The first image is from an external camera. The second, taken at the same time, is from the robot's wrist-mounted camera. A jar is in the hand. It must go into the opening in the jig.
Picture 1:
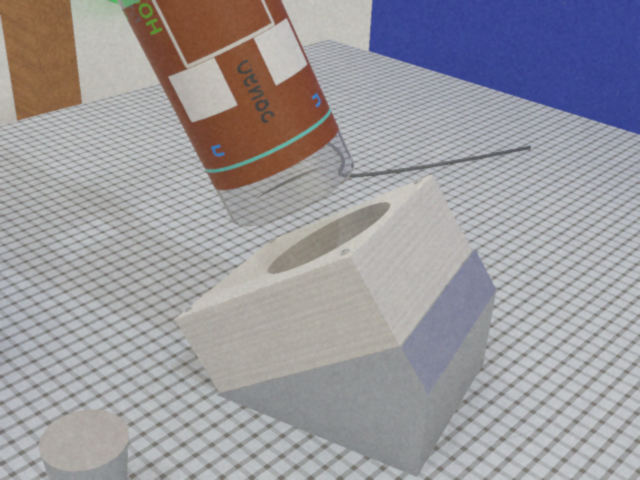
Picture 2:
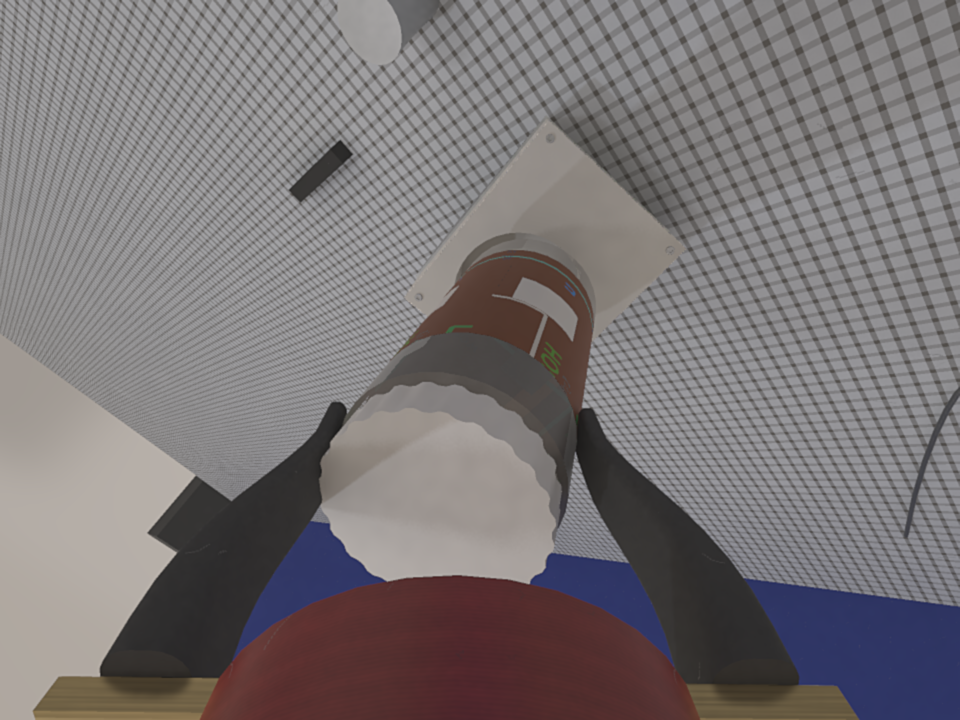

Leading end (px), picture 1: (294,193)
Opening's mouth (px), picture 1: (328,237)
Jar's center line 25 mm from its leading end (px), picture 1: (270,145)
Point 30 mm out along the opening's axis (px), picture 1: (296,179)
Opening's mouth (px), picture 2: (517,297)
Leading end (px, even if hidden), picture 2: (526,305)
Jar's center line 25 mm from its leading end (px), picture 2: (517,326)
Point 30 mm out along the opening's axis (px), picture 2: (516,317)
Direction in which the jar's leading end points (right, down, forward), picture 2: [0.23, -0.44, 0.87]
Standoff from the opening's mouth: 24.5 mm
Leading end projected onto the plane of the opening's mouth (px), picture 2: (526,290)
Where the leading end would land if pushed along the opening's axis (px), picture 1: (319,239)
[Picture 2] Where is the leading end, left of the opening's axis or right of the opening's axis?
Right
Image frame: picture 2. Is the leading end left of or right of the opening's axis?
Right
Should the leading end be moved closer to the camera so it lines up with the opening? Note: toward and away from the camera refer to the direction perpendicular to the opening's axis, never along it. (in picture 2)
No
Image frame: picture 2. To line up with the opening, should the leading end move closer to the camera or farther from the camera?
Farther
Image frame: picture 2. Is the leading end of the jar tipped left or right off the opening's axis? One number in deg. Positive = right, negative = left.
9
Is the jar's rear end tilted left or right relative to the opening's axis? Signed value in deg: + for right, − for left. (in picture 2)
-9
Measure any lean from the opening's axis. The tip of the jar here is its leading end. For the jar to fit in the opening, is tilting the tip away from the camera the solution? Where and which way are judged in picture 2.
Yes
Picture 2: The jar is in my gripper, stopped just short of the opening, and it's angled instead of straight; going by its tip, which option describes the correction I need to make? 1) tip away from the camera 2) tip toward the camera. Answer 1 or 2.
1
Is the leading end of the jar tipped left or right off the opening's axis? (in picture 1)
Left
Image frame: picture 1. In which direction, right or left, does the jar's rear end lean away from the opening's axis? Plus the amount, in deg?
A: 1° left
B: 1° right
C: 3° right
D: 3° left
C
